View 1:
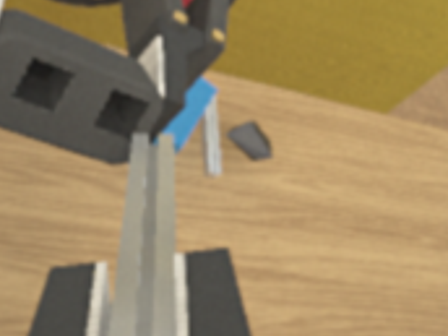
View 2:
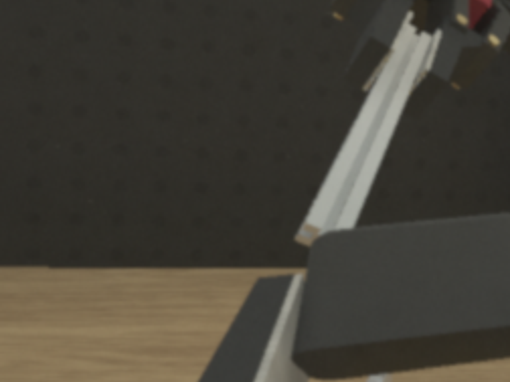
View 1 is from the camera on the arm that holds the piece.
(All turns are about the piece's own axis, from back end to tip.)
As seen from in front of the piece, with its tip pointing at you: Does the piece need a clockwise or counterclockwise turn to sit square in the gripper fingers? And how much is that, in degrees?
5° clockwise
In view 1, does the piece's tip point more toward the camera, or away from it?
Away
